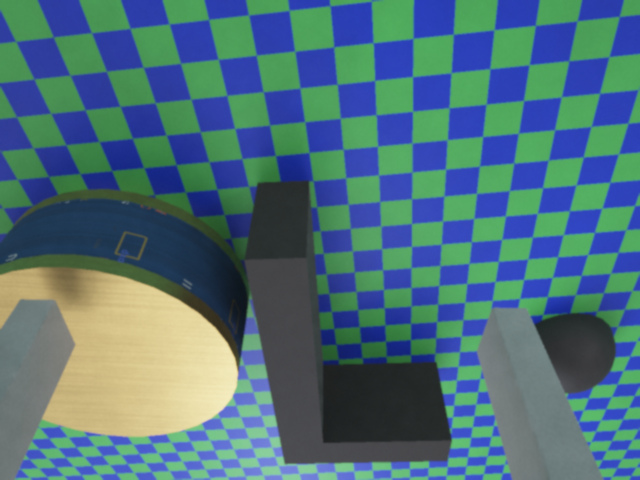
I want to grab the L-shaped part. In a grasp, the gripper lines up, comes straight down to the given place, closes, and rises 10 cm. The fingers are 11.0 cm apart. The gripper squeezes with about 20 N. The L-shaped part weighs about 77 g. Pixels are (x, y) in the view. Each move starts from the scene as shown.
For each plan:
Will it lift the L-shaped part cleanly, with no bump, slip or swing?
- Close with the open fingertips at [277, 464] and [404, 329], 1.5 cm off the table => Yes
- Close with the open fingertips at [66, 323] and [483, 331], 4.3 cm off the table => No
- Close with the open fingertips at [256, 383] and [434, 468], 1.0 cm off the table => No
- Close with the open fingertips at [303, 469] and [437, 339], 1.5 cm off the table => Yes
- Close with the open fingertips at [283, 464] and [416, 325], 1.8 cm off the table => Yes
